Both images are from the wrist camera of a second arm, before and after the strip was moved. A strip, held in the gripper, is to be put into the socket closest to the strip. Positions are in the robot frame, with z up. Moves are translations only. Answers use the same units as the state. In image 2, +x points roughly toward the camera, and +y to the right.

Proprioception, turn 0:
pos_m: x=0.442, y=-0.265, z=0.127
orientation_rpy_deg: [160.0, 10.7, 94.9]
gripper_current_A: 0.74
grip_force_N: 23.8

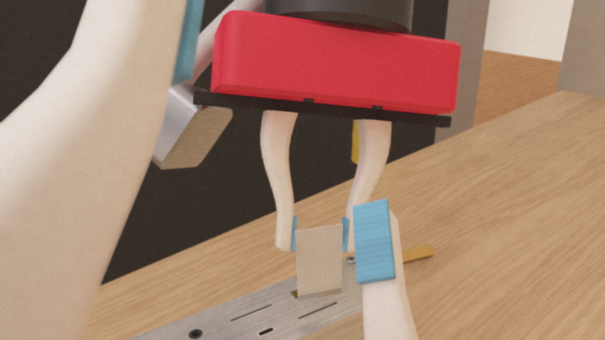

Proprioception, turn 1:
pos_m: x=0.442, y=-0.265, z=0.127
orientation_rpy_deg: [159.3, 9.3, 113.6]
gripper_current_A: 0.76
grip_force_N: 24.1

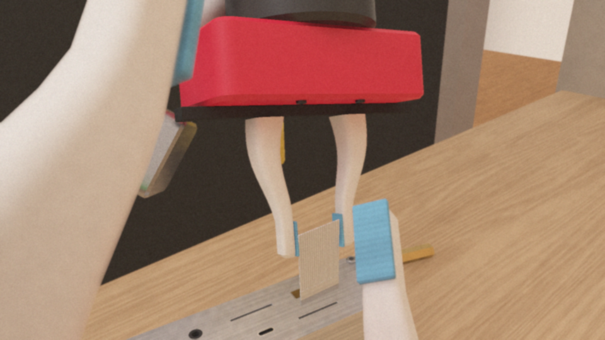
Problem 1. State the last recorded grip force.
24.1 N
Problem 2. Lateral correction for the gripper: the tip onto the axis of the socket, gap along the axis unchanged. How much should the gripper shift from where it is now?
x=-0.002, y=-0.001, z=0.000
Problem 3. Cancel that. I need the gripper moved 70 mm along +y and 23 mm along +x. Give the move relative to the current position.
x=0.023, y=0.070, z=0.000
